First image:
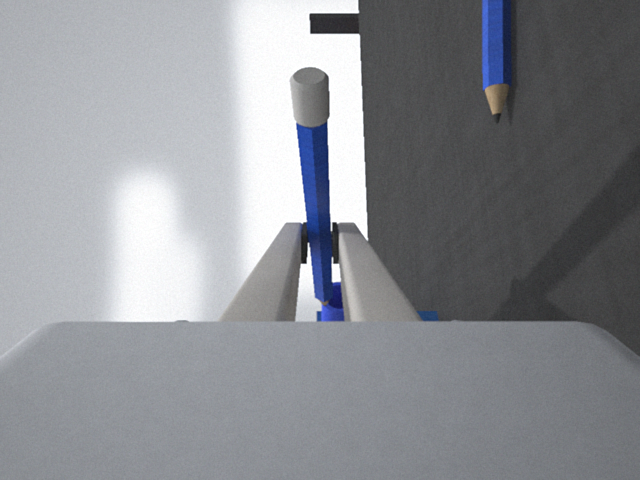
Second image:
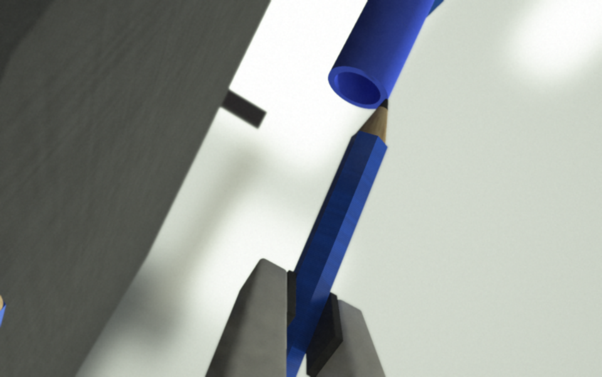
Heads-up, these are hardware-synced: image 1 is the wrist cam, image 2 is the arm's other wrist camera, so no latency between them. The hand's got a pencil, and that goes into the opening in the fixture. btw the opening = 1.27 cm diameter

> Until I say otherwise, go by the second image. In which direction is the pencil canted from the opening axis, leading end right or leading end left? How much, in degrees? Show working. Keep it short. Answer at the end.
Leading end at (386, 99)
50 mm back along its center line: (307, 290)
If it were straight, that would be at (299, 286)
The difference has a component of 9.3 px right
At about 4.72 px/mm, that's 9.3 / 4.72 = 2.0 mm
Its tail end leans asin(2.0 / 50) = 2° that way, so its leading end points left
Answer: 2° left
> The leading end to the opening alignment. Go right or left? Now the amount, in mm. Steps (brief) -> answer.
Leading end at (386, 99), opening at (357, 88)
Gap along the axis ≈ 1.5 mm
Pushed straight in, it lands at (389, 94)
Its miss has a component of 31.4 px right
Scale that way ≈ 4.0 px/mm
Offset = 31.4 / 4.0 = 7.8 mm
Answer: 7.8 mm left
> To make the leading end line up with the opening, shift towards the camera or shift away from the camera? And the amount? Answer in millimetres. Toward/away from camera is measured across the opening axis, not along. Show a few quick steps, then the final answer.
The second image: leading end at (386, 99), opening at (357, 88)
The first image: leading end at (324, 305), opening at (338, 296)
Let g be the gap along the axis, d the offset away from the second image's camera, and s the offset to the right in the second image
s ≈ 7.8 mm
In the second image it looks -0.8 mm out along the axis: 0.85 g + 0.53 d - 0.02 s = -0.8
In the first image it looks -4.7 mm out along the axis: 0.46 g + 0.84 d - 0.29 s = -4.7
Solving: g = 1.6 mm, d = -3.8 mm
Answer: 3.8 mm away
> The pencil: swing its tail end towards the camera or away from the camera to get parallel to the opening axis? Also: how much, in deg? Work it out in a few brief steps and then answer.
If it were straight, the pencil would be seen about 58° from end-on
It's seen about 59° from end-on
Its tail end leans 59 - 58 = 1° away from the camera, so its leading end points towards the camera
Answer: 1° towards
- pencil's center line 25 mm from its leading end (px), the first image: (322, 278)
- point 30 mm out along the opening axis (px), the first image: (341, 262)
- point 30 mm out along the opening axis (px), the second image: (307, 189)
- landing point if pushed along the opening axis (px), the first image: (324, 307)
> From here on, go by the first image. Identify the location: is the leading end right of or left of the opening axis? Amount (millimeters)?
6.4 mm left
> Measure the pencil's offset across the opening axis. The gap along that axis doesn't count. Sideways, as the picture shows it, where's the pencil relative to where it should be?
Too far left
